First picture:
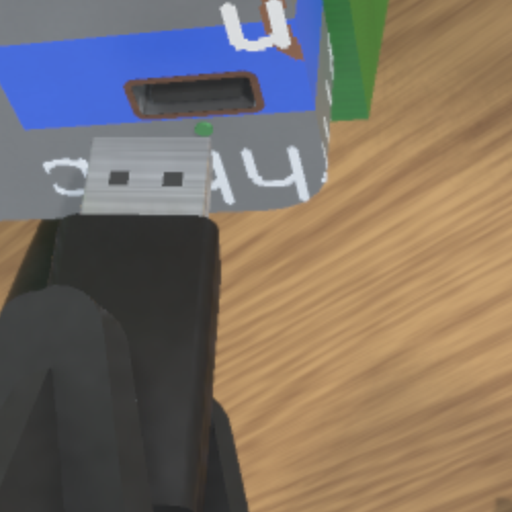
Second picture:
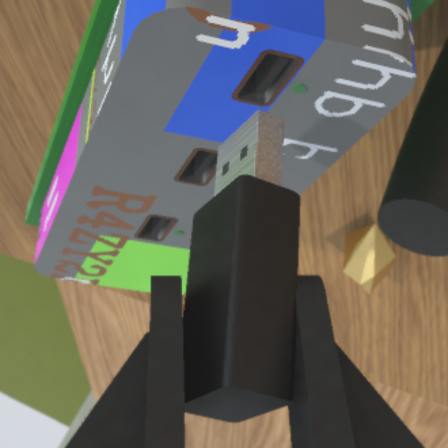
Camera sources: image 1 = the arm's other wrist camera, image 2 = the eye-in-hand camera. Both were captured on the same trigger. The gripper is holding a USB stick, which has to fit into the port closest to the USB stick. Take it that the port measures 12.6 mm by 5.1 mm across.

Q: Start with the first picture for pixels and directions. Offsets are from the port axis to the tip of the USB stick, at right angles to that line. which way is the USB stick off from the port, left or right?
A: left
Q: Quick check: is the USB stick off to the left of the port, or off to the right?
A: It's off to the left.
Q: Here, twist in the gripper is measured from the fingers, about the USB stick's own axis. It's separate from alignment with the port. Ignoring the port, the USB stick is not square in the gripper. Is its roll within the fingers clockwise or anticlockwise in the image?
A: Clockwise
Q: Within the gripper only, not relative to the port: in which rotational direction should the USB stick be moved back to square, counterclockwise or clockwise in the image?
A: Counterclockwise
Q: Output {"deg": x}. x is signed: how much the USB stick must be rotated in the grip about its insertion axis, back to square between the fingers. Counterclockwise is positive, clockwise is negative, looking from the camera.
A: {"deg": 25}
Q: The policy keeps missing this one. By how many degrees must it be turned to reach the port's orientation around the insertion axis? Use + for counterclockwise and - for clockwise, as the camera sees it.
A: 9°
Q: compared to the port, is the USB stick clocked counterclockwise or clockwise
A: clockwise
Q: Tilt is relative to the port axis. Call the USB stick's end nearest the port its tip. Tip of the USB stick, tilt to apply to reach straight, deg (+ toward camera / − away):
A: 5°
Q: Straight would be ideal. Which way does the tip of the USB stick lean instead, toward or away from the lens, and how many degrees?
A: Away from the lens, 5°
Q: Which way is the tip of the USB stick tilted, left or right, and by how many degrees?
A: Left, 2 degrees
